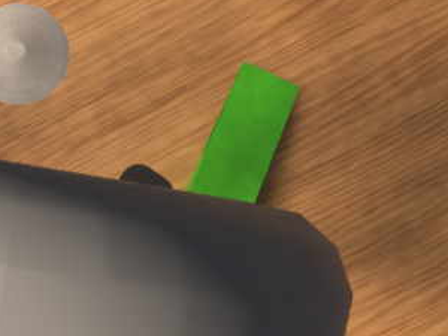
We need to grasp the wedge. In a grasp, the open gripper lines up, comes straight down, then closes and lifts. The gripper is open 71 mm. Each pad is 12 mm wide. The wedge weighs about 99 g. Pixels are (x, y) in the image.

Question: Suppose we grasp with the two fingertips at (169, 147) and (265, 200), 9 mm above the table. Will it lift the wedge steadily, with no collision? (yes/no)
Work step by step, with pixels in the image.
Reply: Way in: clear.
The fingers overlap it by 22 mm from their tips.
Width at the pads: 41 mm
Once gripped, the pads press on it head-on.
Weight: about 99 g
Center of mass: (227, 177), 1 mm horizontally from the middle of where it's gripped
The pads can hold that.
Answer: yes
